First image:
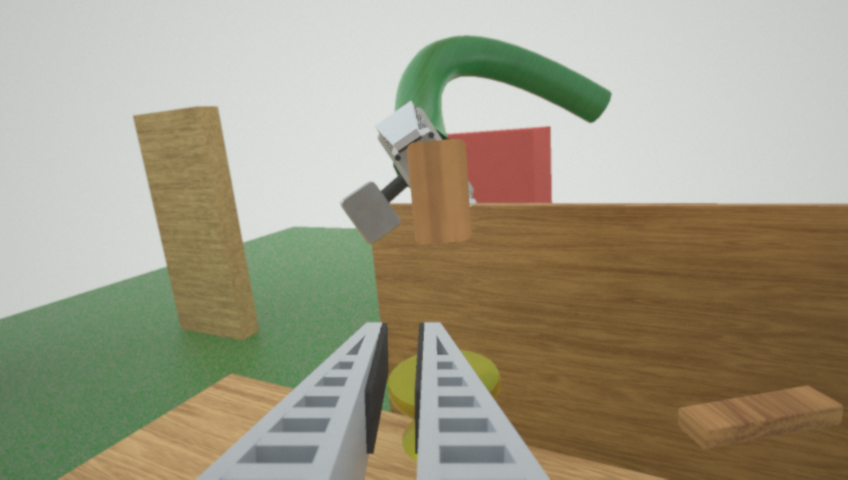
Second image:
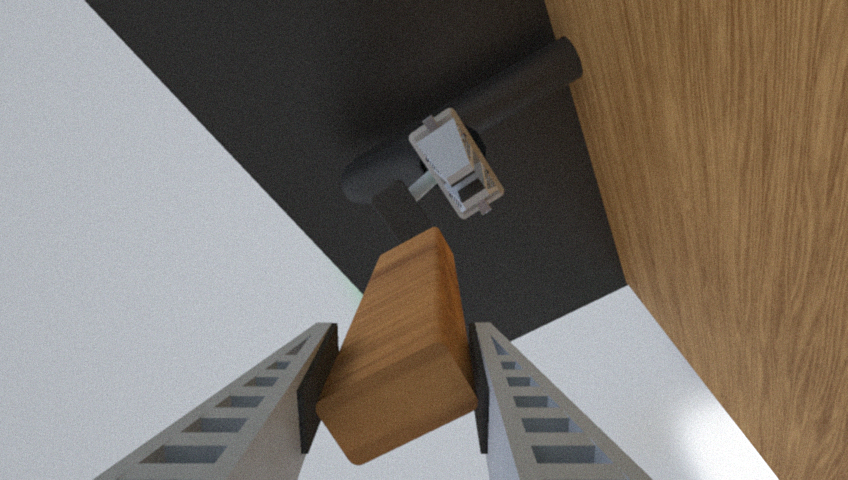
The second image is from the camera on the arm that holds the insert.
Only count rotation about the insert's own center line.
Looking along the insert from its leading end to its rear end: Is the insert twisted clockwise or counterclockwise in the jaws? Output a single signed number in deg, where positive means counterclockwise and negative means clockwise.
-29

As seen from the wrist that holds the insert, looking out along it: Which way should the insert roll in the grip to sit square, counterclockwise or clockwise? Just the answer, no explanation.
Clockwise

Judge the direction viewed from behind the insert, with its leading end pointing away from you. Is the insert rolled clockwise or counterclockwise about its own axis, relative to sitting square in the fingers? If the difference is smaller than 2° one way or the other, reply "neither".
Counterclockwise

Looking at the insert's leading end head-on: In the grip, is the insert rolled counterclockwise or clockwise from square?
Clockwise
